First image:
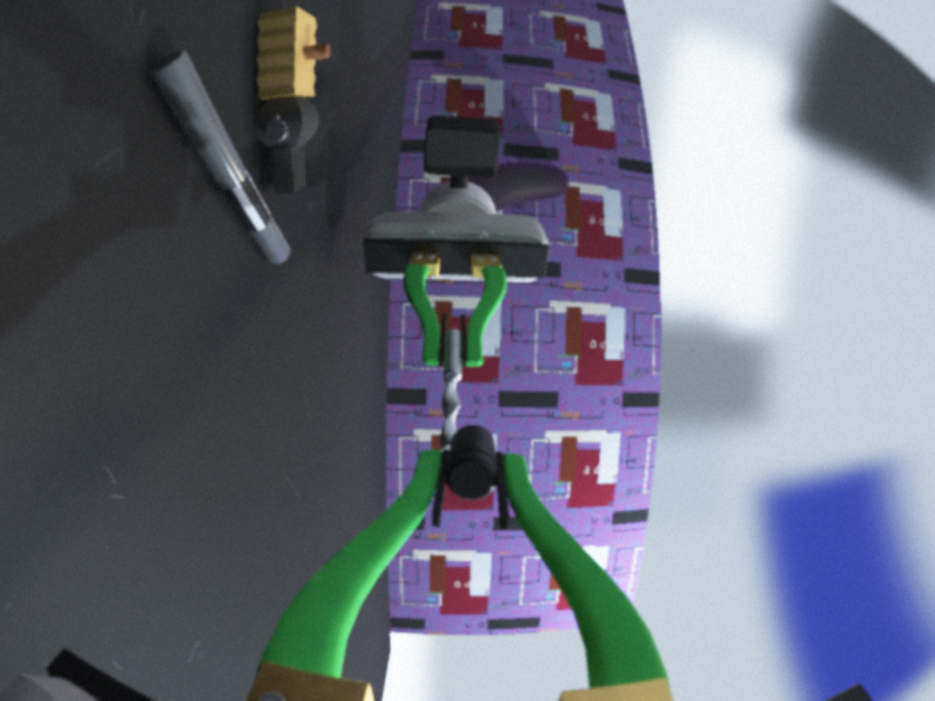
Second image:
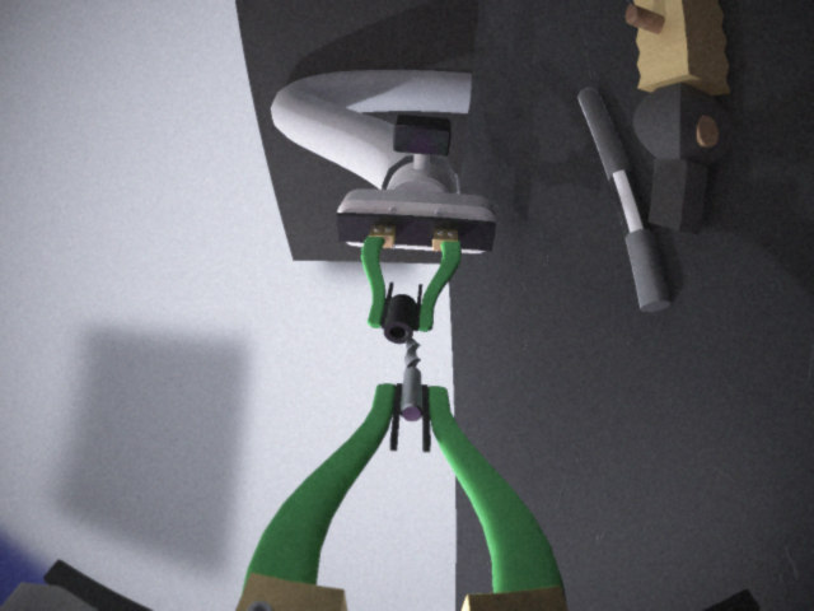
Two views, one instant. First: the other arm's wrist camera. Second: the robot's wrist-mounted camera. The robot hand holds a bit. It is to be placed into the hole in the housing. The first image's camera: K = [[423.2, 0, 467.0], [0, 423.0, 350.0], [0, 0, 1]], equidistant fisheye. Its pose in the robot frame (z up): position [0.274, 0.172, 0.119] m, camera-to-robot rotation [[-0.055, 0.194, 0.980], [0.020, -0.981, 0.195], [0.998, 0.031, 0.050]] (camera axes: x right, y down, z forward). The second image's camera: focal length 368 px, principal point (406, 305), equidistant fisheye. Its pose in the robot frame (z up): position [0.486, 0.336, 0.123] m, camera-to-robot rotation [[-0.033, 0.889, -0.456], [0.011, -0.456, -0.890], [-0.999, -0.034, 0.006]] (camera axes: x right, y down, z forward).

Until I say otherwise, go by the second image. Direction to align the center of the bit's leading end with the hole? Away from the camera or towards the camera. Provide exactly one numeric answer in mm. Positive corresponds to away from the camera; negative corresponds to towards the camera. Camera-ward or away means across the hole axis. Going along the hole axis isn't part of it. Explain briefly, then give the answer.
The second image: leading end at (413, 342), hole at (398, 333)
The first image: leading end at (450, 448), hole at (472, 444)
Let g be the gap along the axis, d the offset away from the second image's camera, and s the offset to the right in the second image
s ≈ 7.9 mm
In the second image it looks 3.2 mm out along the axis: 0.69 g + 0.73 d - 0.02 s = 3.2
In the first image it looks -1.4 mm out along the axis: 0.43 g - 0.9 d - 0.05 s = -1.4
Solving: g = 2.4 mm, d = 2.3 mm
=> -2.3
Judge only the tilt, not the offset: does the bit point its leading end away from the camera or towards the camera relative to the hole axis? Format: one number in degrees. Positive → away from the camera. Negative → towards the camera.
24
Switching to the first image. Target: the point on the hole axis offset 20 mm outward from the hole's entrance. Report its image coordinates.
(473, 422)
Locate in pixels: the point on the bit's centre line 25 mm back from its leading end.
(451, 398)
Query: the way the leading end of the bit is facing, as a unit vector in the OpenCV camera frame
[0.01, 0.61, -0.80]
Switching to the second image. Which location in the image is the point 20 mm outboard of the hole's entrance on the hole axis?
(393, 363)
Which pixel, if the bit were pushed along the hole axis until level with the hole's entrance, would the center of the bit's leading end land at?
(413, 338)
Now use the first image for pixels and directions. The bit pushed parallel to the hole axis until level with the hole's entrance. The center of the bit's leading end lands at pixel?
(449, 451)
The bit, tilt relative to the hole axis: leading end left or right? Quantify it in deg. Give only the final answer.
4° right
